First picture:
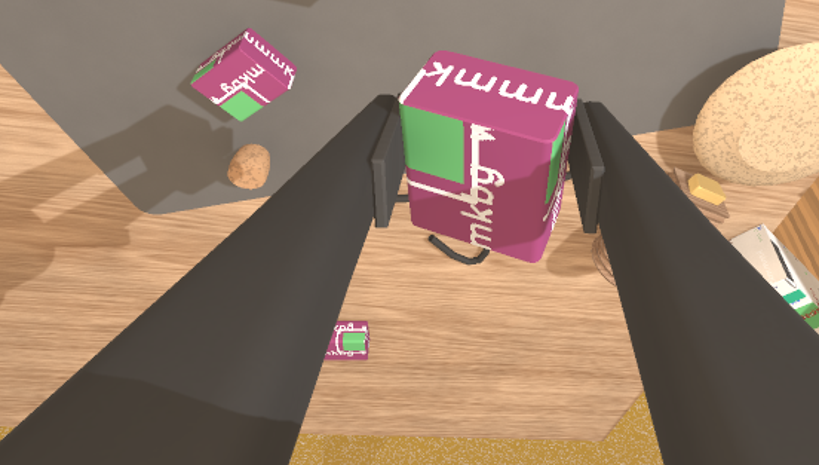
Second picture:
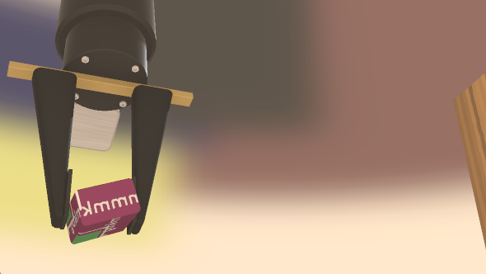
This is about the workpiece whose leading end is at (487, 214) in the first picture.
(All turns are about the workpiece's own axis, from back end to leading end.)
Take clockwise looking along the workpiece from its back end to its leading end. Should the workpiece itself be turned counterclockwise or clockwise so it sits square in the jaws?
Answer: counterclockwise
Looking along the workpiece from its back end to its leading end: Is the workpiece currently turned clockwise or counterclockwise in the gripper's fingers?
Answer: clockwise
